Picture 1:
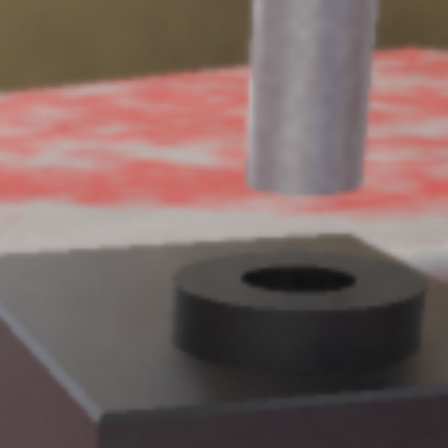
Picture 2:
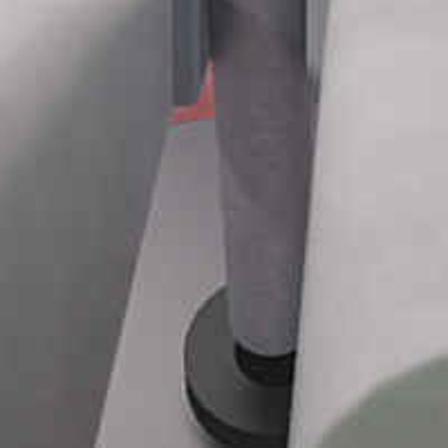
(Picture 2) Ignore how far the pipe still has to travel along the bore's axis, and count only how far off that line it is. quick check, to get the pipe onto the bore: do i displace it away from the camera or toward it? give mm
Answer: away from the camera, 0.9 mm
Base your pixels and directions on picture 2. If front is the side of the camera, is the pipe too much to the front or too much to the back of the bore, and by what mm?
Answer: Too much to the front, 0.9 mm.
